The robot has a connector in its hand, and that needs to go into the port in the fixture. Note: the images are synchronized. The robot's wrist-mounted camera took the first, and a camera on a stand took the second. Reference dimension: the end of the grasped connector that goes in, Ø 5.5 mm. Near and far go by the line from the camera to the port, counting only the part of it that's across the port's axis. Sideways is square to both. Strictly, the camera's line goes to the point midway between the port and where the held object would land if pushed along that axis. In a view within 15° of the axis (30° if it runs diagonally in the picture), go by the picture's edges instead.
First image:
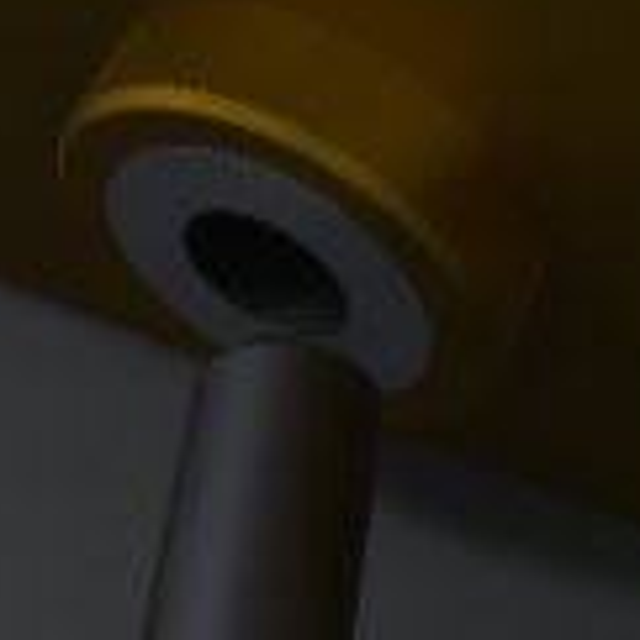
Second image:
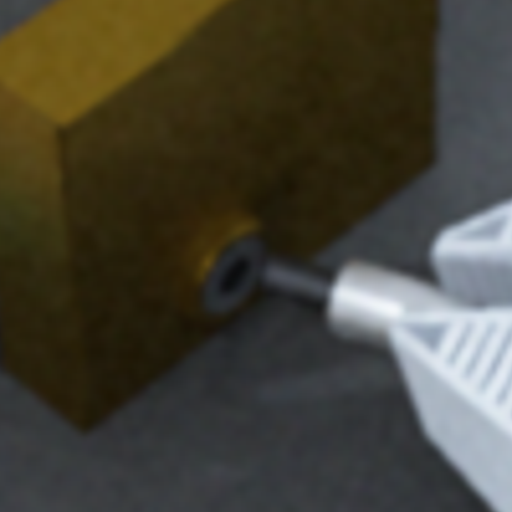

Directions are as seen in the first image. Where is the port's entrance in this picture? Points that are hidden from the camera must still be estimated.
[266, 273]
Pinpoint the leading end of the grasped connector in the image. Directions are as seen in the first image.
[294, 372]
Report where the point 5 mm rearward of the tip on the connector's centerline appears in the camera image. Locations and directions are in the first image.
[262, 553]
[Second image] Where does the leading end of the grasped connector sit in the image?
[265, 270]
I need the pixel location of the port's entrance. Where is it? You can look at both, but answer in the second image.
[234, 275]
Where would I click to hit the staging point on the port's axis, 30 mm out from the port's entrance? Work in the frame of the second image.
[409, 402]
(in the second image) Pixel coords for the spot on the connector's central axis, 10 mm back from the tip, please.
[337, 294]
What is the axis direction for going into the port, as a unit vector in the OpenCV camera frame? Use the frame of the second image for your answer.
[-0.64, -0.41, 0.65]
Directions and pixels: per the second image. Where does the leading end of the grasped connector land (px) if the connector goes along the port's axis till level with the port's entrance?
[249, 259]
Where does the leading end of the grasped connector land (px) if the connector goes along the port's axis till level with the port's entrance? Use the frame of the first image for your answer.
[342, 281]
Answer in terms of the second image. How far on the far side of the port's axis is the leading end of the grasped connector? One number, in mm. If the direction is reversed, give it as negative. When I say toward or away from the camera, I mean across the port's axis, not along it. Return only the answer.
1
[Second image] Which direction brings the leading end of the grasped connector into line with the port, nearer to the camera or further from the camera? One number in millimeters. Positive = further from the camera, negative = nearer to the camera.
-1
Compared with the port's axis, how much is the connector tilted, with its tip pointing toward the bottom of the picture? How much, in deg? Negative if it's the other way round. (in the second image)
17
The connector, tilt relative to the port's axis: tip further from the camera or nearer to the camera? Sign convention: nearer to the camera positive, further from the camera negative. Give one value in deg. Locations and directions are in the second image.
10
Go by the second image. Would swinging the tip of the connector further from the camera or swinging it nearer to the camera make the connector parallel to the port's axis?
further
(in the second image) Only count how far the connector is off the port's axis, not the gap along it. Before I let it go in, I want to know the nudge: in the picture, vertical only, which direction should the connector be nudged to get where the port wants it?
Down
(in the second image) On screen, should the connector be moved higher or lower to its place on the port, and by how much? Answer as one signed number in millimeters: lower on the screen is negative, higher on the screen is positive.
-3 mm
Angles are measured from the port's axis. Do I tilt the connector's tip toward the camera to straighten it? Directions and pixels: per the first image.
Yes.
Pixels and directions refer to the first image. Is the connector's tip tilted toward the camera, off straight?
No.
